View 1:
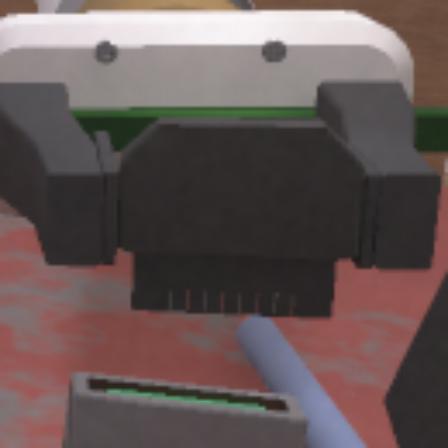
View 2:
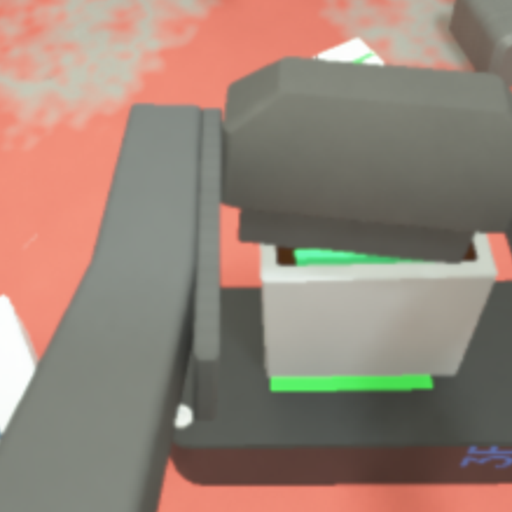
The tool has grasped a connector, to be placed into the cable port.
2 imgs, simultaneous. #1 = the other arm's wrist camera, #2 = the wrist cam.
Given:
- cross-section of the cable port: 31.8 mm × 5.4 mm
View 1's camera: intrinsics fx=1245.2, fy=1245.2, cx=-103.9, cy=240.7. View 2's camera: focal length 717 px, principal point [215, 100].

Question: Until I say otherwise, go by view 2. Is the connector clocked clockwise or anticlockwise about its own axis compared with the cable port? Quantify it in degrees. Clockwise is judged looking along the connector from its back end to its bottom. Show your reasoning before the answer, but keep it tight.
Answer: Across its bottom, its midline runs from [237, 228] to [459, 251]
Matched to the cable port, that would run from [237, 237] to [457, 242]
So it's rolled about 5° clockwise
Final answer: Clockwise, 5 degrees
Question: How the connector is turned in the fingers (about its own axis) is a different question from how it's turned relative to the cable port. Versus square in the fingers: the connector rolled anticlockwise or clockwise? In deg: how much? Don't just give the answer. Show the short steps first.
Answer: Across its bottom, its midline runs from [237, 228] to [459, 251]
Square in the fingers, that would run from [237, 237] to [457, 242]
So it's rolled about 5° clockwise
Final answer: Clockwise, 5 degrees
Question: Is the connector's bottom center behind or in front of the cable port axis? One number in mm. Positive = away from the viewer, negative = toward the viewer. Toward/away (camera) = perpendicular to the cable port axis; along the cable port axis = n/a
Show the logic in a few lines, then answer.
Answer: View 2: bottom at [347, 239], cable port at [374, 249]
View 1: bottom at [229, 310], cable port at [186, 394]
Let g be the gap along the axis, d the offset away from view 2's camera, and s the offset to the right in view 2
s ≈ -4.1 mm
In view 2 it looks 0.5 mm out along the axis: 0.53 g + 0.85 d + 0.03 s = 0.5
In view 1 it looks 14.7 mm out along the axis: 0.93 g - 0.37 d + 0.03 s = 14.7
Solving: g = 13.0 mm, d = -7.4 mm
Final answer: -7.4
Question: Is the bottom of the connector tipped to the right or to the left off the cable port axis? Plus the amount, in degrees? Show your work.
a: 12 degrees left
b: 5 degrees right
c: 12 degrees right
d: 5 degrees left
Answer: Bottom at [347, 239]
30 mm back along its center line: [389, 89]
If it were straight, that would be at [363, 94]
The difference has a component of 24.6 px to the right
At about 9.13 px/mm, that's 24.6 / 9.13 = 2.7 mm
Its back end leans asin(2.7 / 30) = 5° that way, so its bottom points to the left
Final answer: d
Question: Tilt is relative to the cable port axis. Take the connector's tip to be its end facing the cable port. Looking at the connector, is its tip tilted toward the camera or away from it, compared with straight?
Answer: toward
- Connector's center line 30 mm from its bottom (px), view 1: [240, 128]
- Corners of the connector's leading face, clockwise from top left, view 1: [131, 300], [328, 309], [332, 320], [131, 310]
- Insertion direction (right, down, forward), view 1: [-0.08, 0.96, 0.28]
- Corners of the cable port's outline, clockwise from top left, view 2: [274, 237], [471, 232], [479, 261], [276, 266]
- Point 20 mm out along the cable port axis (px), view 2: [386, 173]
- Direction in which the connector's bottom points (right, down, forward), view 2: [-0.02, 0.70, 0.71]
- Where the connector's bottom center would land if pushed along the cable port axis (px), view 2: [342, 285]
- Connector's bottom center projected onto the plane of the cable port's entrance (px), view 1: [217, 384]
